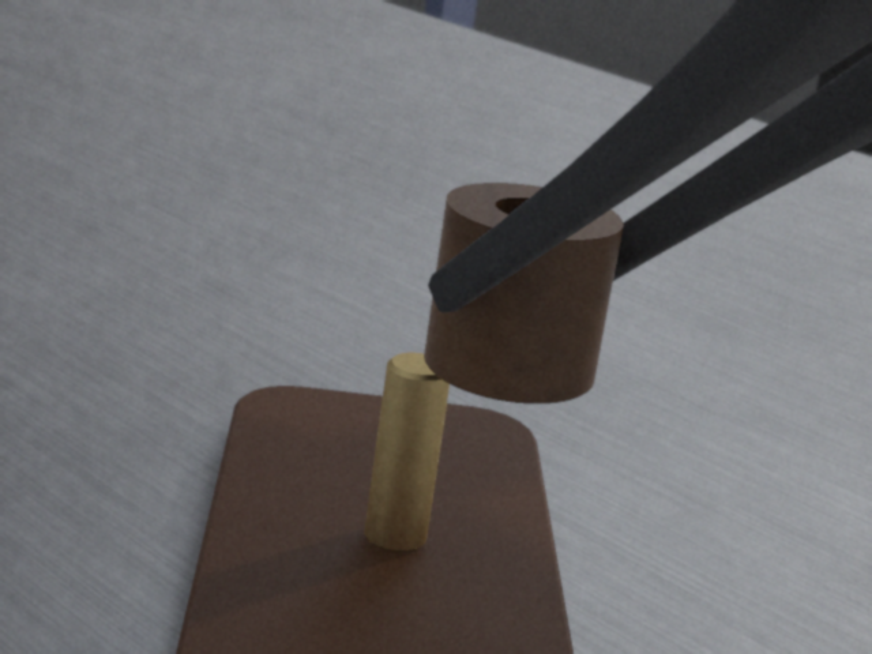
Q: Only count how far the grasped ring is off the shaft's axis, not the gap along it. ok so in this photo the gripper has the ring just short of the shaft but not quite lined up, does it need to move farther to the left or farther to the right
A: farther to the left
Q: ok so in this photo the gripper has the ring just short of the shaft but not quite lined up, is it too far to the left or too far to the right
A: too far to the right
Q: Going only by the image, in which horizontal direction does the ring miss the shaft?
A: Rightward
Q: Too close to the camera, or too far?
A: Too close.
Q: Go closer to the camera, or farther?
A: Farther.
